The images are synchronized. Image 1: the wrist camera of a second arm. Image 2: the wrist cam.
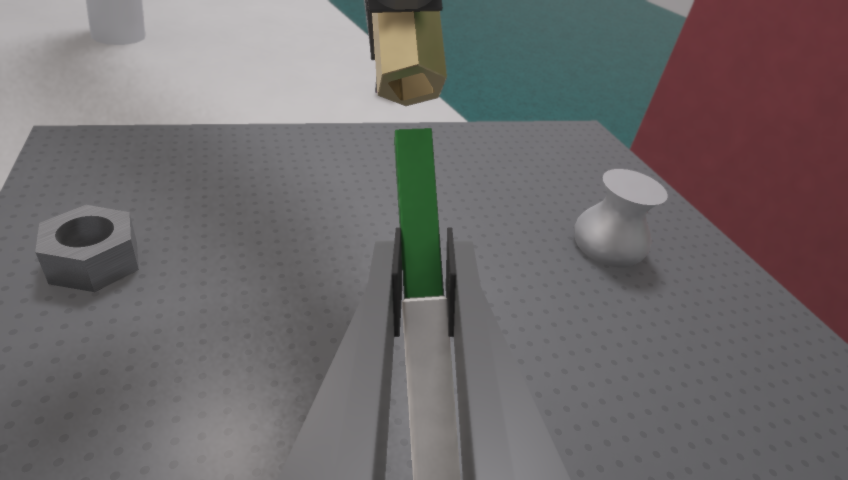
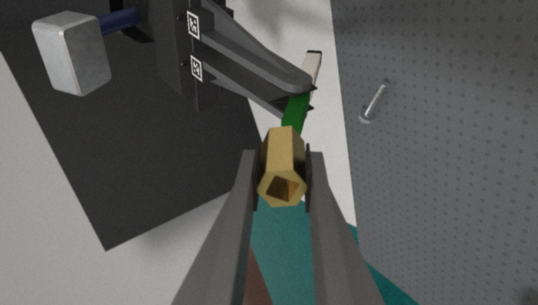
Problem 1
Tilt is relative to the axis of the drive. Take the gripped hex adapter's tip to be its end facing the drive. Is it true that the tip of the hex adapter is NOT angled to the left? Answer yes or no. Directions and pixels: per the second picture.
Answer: no

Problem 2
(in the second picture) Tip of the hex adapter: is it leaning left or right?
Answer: Left.

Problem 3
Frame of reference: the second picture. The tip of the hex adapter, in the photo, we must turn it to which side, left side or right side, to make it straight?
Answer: right

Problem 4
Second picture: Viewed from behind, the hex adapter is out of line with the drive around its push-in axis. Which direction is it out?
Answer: Clockwise

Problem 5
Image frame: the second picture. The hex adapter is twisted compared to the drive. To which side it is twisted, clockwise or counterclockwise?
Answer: Clockwise

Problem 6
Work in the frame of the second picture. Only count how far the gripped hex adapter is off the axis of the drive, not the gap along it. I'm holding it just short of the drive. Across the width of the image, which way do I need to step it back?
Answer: To the right.

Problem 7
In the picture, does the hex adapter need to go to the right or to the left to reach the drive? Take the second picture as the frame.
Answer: It needs to go to the right.

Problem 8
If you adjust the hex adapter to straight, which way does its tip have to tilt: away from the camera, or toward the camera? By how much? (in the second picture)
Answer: Toward the camera, 3 degrees

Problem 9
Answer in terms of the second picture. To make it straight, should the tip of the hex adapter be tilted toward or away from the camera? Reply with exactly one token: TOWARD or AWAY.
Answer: TOWARD

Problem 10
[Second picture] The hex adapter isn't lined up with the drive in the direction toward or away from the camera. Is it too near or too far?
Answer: Too far

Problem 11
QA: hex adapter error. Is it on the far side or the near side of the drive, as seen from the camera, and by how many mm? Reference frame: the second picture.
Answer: Far side, 0.9 mm
